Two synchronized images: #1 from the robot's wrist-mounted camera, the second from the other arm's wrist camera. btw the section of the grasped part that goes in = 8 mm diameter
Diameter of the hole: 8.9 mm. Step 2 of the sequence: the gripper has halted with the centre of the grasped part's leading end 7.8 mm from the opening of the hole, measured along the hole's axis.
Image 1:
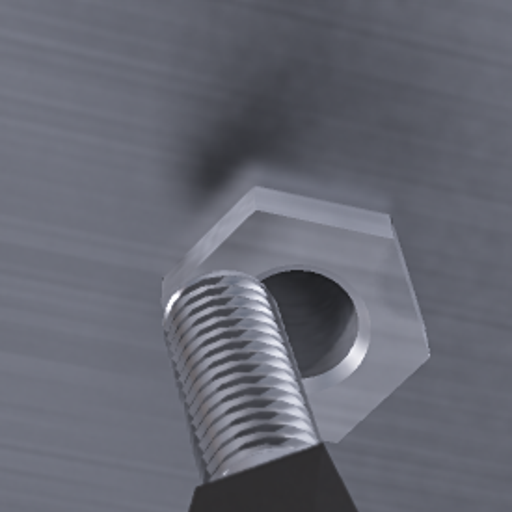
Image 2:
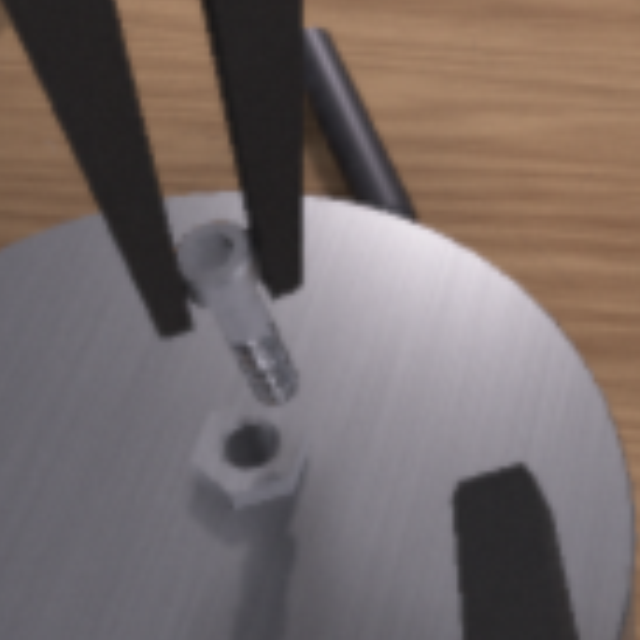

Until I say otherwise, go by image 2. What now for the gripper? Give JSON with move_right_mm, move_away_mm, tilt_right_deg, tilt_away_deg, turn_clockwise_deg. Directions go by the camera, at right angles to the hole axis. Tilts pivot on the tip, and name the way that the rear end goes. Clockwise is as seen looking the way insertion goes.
{"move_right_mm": -6.3, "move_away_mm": -4.1, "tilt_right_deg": 8, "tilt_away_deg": 7, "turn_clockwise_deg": 0}
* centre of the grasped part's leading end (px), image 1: (219, 316)
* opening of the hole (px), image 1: (297, 330)
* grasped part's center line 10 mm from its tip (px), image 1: (244, 403)
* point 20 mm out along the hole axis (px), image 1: (307, 476)
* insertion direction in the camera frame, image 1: [-0.11, -0.55, 0.83]
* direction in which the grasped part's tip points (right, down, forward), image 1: [-0.26, -0.63, 0.73]
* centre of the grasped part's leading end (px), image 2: (277, 385)
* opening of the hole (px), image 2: (249, 443)
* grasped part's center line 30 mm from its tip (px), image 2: (229, 288)
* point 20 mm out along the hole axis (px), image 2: (232, 365)
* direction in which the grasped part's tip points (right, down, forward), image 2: [0.19, 0.65, 0.73]
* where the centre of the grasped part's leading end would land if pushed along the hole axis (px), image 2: (282, 415)
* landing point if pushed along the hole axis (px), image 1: (219, 265)
